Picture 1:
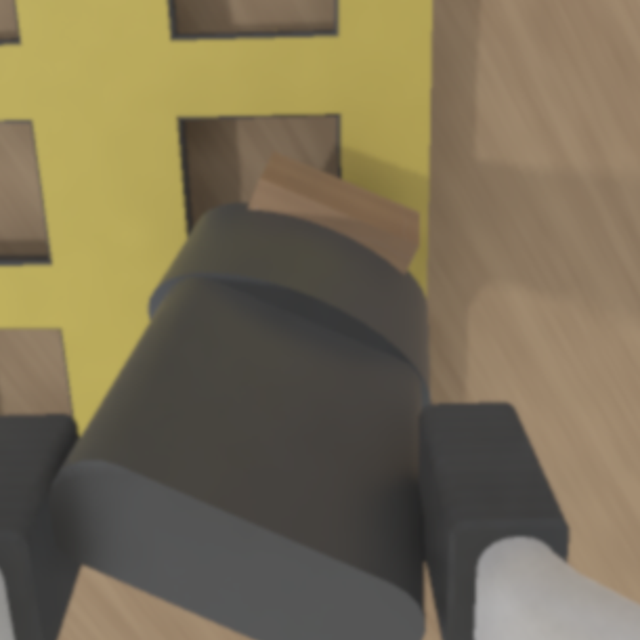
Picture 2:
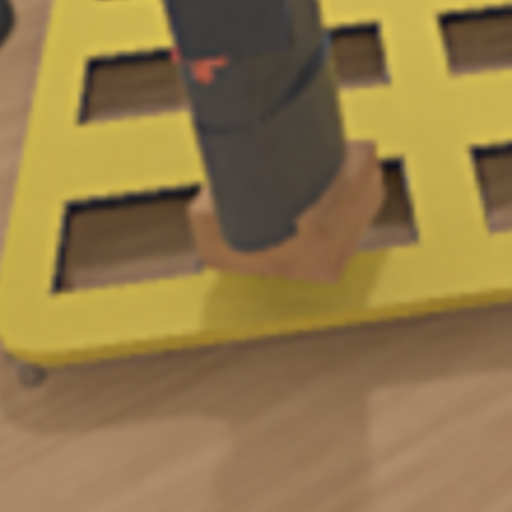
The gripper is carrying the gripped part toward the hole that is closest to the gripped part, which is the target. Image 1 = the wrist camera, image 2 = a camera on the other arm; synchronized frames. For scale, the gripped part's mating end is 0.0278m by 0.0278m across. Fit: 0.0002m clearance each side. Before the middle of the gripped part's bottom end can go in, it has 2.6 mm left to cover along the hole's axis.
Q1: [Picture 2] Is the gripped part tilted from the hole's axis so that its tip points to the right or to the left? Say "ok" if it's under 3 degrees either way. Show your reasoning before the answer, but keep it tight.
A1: Tip at (297, 236)
30 mm back along its center line: (269, 104)
If it were straight, that would be at (272, 112)
The difference has a component of 2.5 px to the left
At about 5.52 px/mm, that's 2.5 / 5.52 = 0.5 mm
Its tail end leans asin(0.5 / 30) = 1° that way, so its tip points to the right
Final answer: ok

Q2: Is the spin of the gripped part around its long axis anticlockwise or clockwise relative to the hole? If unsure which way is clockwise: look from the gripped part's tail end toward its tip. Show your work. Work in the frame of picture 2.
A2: Across its tip, its midline runs from (237, 230) to (360, 241)
Matched to the hole, that would run from (231, 246) to (363, 226)
So it's rolled about 23° clockwise
Final answer: Clockwise

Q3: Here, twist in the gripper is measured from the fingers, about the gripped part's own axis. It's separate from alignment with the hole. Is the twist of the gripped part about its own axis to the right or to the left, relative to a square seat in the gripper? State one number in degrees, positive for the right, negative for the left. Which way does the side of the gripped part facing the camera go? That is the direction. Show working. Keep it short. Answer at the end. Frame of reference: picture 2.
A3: Across its tip, its midline runs from (237, 230) to (360, 241)
Square in the fingers, that would run from (231, 246) to (363, 226)
So it's rolled about 23° to the left
Final answer: -23

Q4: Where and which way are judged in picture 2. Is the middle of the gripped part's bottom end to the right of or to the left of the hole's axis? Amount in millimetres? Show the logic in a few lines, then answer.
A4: Tip at (297, 236), hole at (341, 206)
Gap along the axis ≈ 2.6 mm
Pushed straight in, it lands at (299, 245)
Its miss has a component of 47.6 px to the left
Scale that way ≈ 4.92 px/mm
Offset = 47.6 / 4.92 = 9.7 mm
Final answer: 9.7 mm left

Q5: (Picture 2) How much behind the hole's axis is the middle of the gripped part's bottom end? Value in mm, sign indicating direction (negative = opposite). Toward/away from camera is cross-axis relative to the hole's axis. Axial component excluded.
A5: -9.8

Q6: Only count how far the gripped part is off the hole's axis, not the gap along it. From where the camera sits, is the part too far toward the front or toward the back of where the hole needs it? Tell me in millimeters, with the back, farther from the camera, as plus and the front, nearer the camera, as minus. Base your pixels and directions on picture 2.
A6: -9.8 mm

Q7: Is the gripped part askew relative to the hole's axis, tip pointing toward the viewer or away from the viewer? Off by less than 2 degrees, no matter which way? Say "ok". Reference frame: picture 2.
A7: Toward
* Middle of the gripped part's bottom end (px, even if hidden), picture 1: (318, 242)
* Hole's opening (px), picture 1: (261, 192)
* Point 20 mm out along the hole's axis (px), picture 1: (250, 237)
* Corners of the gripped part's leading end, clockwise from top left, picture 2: (262, 193), (381, 203), (337, 283), (210, 270)
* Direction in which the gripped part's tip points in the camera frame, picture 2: [0.09, 0.77, 0.63]
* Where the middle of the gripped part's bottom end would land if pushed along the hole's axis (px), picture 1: (318, 236)

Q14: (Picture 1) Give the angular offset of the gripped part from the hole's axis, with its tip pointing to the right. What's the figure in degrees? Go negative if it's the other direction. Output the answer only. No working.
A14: 5

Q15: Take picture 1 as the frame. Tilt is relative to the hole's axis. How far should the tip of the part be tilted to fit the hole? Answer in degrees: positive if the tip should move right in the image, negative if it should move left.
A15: -5°
